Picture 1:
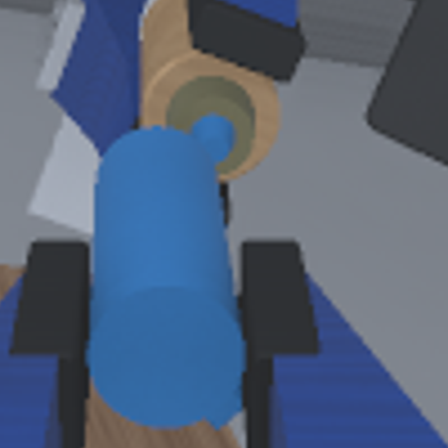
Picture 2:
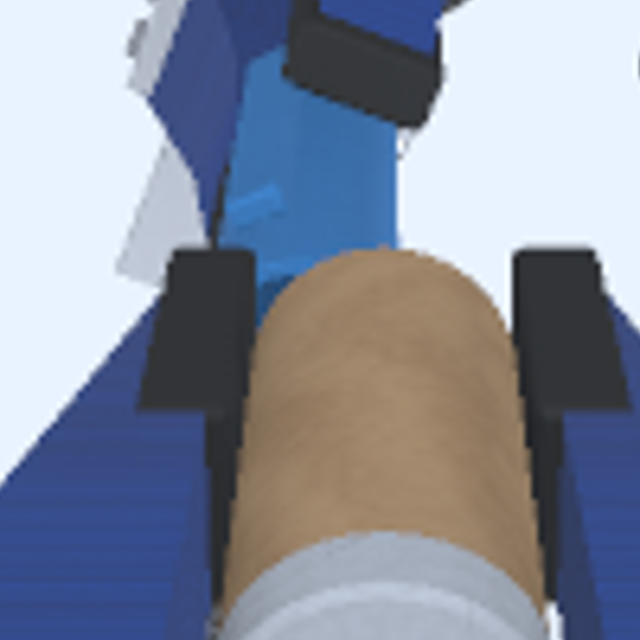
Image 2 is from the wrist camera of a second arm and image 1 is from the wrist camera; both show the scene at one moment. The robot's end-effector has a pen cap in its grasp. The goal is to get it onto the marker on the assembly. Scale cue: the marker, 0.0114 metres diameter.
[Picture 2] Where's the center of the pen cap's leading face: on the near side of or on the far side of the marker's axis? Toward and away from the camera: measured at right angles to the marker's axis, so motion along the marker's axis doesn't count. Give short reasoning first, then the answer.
Picture 2: leading end at [300, 353], marker at [384, 295]
Picture 1: leading end at [156, 184], marker at [214, 150]
Let g be the gap along the axis, d the offset away from picture 2's camera, and s the offset to the right in picture 2
s ≈ -6.0 mm
In picture 2 it looks -4.3 mm out along the axis: 0.38 g - 0.93 d - 0.04 s = -4.3
In picture 1 it looks -7.5 mm across the axis (right is positive): -0.9 d + 0.44 s = -7.5
Solving: g = 1.3 mm, d = 5.4 mm
Final answer: Far side
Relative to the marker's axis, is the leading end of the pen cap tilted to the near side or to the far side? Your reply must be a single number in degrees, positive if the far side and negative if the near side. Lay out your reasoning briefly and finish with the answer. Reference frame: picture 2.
Leading end at [300, 353]
30 mm back along its center line: [311, 210]
If it were straight, that would be at [311, 214]
The difference has a component of 4.4 px to the near side
At about 10.9 px/mm, that's 4.4 / 10.9 = 0.4 mm
Its tail end leans asin(0.4 / 30) = 1° that way, so its leading end points to the far side
Final answer: +1
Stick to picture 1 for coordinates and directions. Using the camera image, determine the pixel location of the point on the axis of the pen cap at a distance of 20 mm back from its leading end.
[159, 244]
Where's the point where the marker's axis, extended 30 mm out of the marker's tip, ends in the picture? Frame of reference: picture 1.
[225, 239]
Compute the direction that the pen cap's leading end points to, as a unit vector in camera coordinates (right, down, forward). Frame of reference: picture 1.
[-0.01, -0.40, 0.91]
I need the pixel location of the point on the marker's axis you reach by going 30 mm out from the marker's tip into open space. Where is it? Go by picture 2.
[384, 162]
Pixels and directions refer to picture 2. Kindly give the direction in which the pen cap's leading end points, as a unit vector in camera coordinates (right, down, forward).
[0.00, 0.40, -0.92]
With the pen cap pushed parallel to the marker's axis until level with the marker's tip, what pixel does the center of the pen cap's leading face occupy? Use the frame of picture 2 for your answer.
[299, 359]
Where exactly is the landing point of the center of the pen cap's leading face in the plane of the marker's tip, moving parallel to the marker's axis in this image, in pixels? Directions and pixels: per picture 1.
[156, 181]
